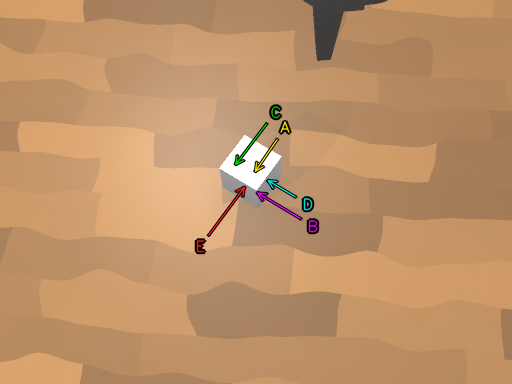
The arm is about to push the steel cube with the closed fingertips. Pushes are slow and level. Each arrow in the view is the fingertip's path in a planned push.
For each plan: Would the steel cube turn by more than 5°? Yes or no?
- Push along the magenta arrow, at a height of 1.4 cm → Yes
